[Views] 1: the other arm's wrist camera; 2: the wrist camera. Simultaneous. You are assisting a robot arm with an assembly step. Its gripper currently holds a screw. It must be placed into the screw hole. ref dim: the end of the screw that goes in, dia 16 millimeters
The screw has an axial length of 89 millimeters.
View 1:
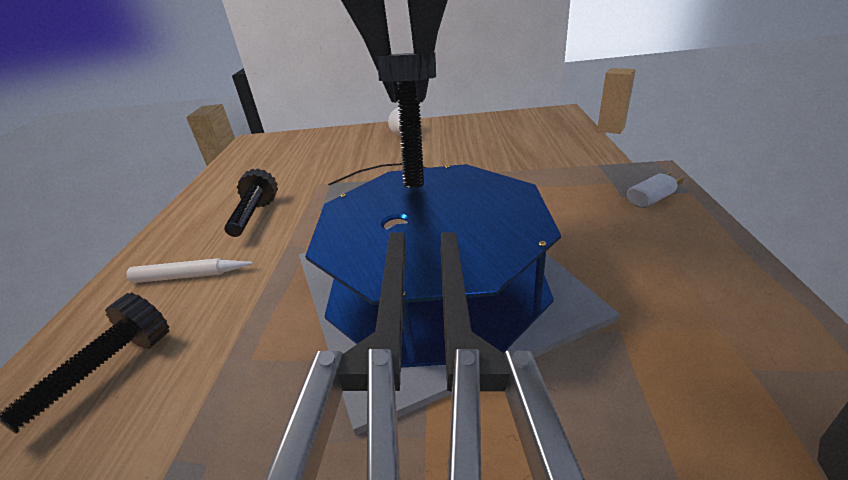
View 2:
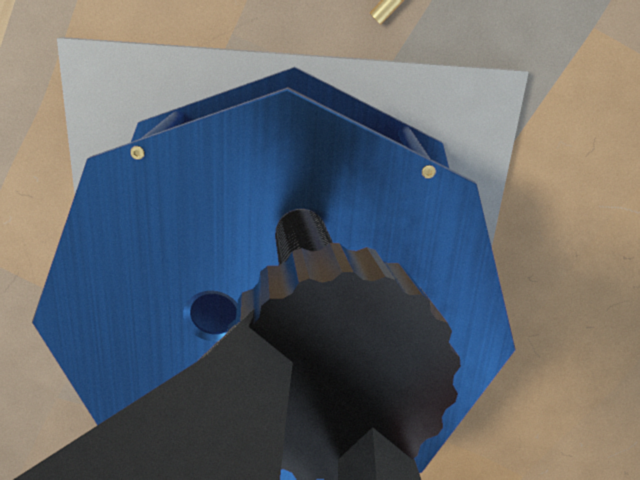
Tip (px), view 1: (413, 185)
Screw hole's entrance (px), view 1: (395, 221)
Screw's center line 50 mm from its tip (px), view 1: (409, 115)
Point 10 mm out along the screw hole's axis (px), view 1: (393, 208)
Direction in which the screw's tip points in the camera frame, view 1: [0.05, 0.90, 0.44]
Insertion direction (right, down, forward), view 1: [0.10, 0.81, 0.57]
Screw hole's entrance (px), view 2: (213, 316)
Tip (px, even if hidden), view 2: (300, 232)
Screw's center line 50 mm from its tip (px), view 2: (317, 293)
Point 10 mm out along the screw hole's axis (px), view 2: (207, 332)
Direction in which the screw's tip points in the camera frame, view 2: [-0.11, -0.29, 0.95]
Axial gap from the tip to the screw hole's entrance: 4 mm
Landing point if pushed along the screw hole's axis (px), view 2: (300, 227)
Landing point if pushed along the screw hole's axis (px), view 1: (414, 189)

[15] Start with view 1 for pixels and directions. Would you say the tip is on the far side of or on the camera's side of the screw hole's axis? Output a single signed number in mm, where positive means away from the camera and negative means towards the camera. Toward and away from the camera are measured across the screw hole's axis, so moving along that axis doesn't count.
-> 42

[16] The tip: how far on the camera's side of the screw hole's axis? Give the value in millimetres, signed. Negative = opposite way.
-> -42

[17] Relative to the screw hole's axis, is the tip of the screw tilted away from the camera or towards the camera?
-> Towards

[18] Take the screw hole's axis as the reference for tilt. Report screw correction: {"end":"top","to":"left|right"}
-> {"end":"top","to":"left"}

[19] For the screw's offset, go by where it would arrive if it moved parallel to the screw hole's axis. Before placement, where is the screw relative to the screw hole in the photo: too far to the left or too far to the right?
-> It's too far to the right.

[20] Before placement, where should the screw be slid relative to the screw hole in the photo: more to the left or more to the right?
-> It should be slid more to the left.

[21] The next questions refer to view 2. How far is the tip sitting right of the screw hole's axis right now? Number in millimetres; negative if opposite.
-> 21

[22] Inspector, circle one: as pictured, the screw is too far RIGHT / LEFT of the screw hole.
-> Right
